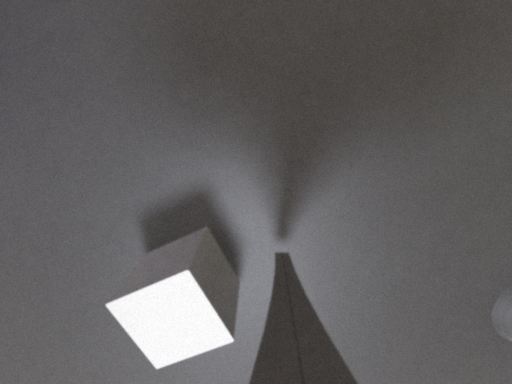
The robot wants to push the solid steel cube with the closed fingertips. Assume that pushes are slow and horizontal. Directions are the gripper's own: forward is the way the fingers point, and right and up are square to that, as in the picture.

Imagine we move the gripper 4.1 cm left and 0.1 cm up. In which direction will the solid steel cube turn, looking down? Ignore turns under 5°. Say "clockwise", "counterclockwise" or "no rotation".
counterclockwise

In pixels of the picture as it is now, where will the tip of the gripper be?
(191, 264)

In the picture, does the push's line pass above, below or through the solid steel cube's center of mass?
Above it
